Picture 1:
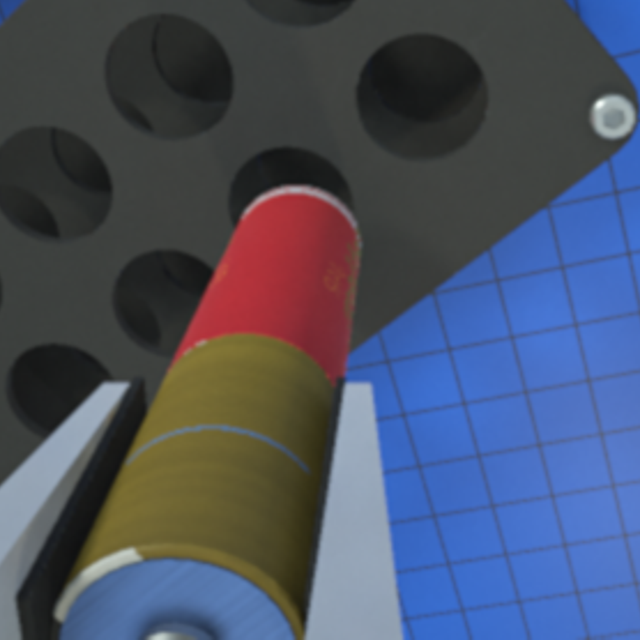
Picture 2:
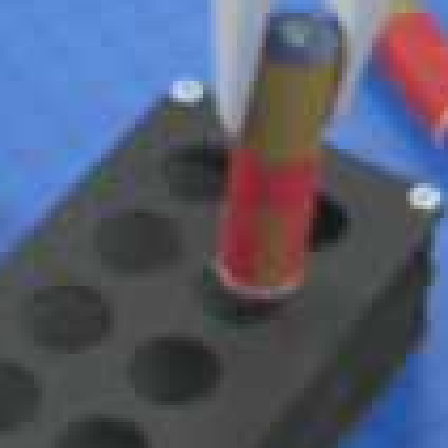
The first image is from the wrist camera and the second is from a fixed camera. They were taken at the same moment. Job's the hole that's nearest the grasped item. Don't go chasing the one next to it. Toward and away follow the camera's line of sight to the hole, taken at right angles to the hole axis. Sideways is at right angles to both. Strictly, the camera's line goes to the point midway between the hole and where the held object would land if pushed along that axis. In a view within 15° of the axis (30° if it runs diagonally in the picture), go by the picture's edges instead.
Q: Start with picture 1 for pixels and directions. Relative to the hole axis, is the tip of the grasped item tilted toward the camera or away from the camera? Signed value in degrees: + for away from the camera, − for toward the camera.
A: 1.5
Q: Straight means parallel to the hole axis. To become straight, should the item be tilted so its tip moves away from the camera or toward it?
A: It should be tilted so its tip moves toward the camera.
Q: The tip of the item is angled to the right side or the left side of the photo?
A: It is angled to the left side.
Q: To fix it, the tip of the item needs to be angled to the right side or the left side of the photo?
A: It needs to be angled to the right side.
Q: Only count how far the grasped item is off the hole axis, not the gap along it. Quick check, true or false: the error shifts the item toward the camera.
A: False
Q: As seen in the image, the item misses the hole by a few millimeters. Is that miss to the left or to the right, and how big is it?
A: To the right, 3.5 mm
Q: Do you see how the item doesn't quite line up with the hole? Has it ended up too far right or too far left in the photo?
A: It's ended up too far right.
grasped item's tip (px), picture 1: (298, 243)
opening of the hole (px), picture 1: (290, 206)
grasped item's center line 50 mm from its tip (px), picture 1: (225, 495)
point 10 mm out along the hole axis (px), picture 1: (276, 234)
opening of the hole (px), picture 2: (242, 292)
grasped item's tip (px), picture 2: (259, 269)
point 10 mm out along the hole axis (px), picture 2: (244, 258)
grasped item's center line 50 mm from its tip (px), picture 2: (286, 91)
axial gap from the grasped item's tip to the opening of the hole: 8.2 mm
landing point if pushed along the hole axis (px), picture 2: (257, 296)
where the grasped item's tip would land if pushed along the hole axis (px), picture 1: (308, 220)
